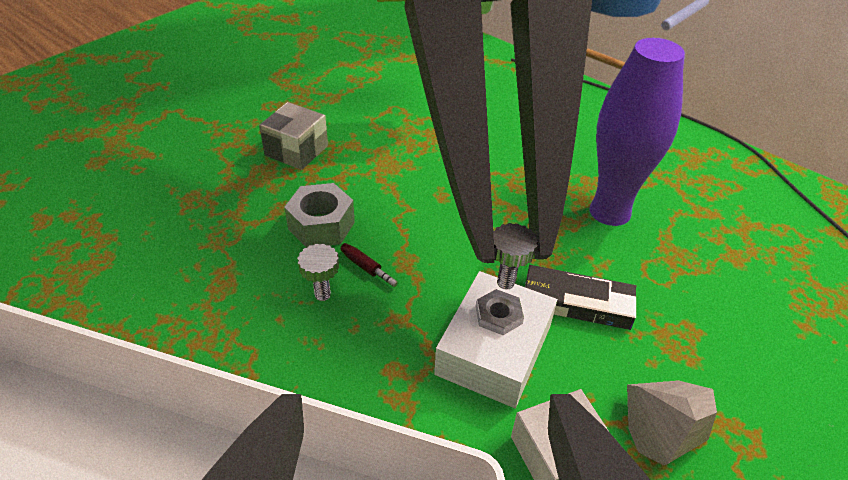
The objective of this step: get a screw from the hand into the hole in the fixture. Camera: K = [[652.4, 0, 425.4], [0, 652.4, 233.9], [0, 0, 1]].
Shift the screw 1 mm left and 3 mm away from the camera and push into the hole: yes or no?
No. That move goes the wrong way. Shift the screw 1 mm left and 3 mm towards the camera. Then slide it straight in.
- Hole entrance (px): [500, 307]
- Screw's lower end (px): [505, 283]
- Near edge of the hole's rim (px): [498, 315]
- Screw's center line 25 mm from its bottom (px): [513, 243]
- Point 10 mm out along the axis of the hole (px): [502, 293]
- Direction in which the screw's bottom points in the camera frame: [-0.05, 0.71, 0.70]
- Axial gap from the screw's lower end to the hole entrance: 14 mm
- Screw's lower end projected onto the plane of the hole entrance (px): [502, 303]
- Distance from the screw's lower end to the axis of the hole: 3 mm
